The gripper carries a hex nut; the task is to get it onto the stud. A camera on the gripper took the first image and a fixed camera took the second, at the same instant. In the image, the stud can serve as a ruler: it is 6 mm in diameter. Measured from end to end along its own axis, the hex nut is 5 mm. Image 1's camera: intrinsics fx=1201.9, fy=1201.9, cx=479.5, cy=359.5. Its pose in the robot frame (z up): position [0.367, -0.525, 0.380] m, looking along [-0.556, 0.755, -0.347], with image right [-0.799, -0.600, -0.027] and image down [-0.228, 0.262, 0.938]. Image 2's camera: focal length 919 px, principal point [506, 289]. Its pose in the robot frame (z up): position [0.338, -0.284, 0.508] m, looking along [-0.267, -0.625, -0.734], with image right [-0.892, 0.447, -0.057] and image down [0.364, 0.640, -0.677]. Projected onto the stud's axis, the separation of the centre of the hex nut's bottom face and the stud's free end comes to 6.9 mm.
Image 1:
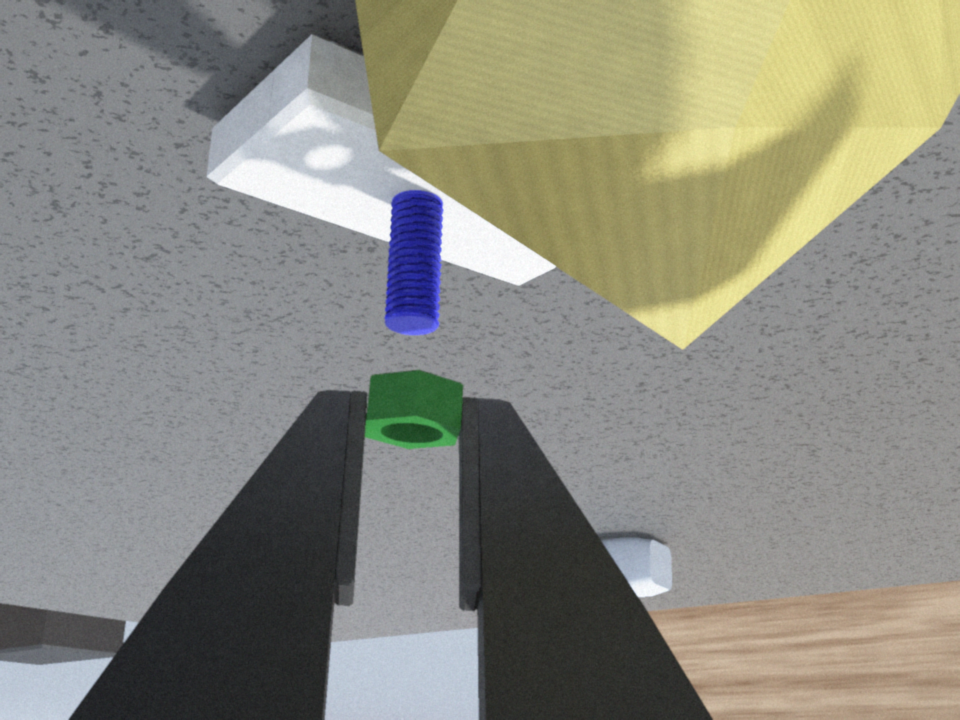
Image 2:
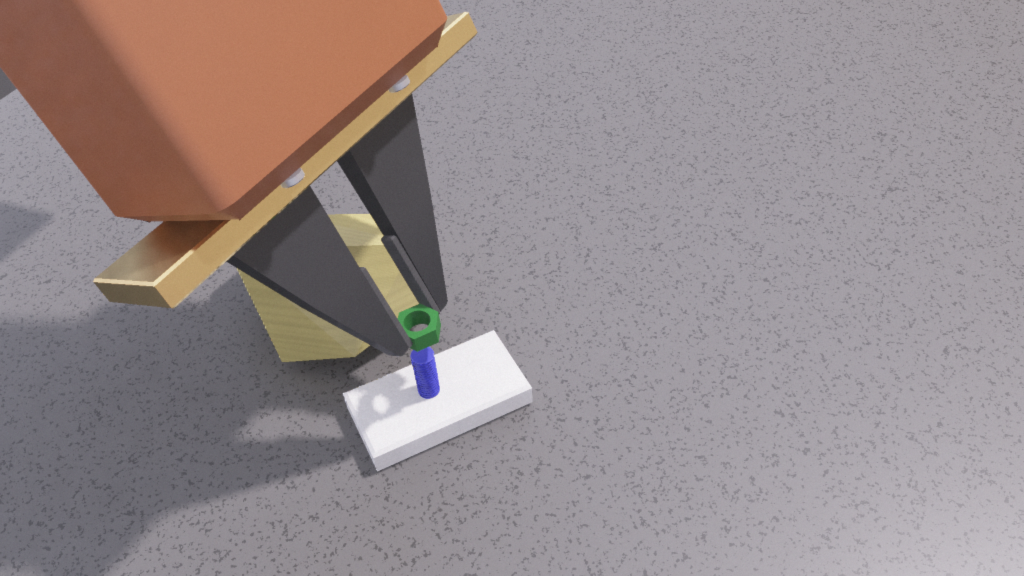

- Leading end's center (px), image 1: [415, 387]
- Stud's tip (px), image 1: [411, 325]
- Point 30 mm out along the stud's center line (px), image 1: [397, 608]
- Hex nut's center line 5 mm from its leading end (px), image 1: [411, 432]
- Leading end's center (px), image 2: [420, 334]
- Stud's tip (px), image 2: [422, 354]
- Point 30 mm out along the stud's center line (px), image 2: [405, 270]
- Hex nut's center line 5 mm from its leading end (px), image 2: [417, 321]
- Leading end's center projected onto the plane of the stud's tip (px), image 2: [424, 352]
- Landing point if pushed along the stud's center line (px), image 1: [418, 326]
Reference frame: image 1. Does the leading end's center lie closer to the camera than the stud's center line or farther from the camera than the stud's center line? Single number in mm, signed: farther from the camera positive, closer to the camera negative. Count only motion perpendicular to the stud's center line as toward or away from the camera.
0.1
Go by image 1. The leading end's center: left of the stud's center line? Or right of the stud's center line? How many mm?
0.7 mm right
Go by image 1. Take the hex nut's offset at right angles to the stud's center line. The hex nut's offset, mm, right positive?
0.7 mm
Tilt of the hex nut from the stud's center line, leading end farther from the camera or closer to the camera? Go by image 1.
Farther
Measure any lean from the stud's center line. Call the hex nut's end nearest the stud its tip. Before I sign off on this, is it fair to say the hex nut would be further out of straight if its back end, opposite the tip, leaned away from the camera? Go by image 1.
No
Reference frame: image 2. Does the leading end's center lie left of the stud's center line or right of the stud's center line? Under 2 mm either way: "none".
none
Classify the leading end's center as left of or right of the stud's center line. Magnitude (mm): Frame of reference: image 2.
0.6 mm right
